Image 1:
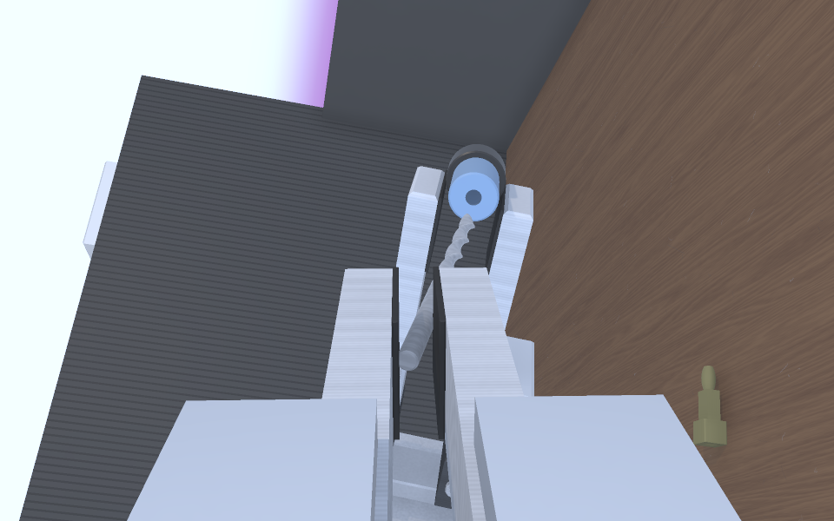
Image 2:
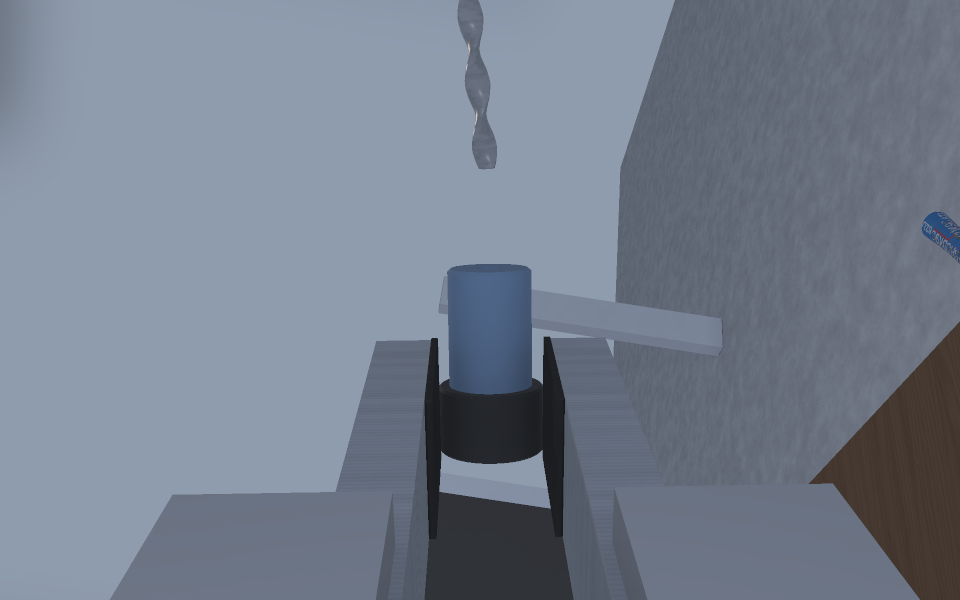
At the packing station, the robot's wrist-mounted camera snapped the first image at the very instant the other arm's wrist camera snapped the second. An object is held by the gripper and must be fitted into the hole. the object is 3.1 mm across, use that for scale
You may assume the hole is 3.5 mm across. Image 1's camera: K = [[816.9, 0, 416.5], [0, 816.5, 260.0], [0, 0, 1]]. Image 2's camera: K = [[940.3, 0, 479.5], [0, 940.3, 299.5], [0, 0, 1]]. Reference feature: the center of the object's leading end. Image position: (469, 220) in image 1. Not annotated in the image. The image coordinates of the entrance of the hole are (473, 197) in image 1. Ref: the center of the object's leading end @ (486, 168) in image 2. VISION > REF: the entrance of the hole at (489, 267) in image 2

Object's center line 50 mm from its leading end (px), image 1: (418, 336)
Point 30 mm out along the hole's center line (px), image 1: (468, 240)
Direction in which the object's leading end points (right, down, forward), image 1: [0.20, -0.38, 0.90]
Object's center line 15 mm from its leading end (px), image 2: (473, 45)
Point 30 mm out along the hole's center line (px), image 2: (486, 27)
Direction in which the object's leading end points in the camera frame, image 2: [0.11, 0.97, 0.22]
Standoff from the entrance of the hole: 12.7 mm
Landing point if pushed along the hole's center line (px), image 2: (488, 269)
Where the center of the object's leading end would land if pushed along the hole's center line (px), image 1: (471, 203)

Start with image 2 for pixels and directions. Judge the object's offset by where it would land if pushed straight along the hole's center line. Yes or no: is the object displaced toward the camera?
Yes

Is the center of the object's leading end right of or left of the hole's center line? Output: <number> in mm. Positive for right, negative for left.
-0.2

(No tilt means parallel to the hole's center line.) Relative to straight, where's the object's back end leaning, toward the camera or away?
It's leaning toward the camera.

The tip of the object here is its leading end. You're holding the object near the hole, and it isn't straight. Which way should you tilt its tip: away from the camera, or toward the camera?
toward
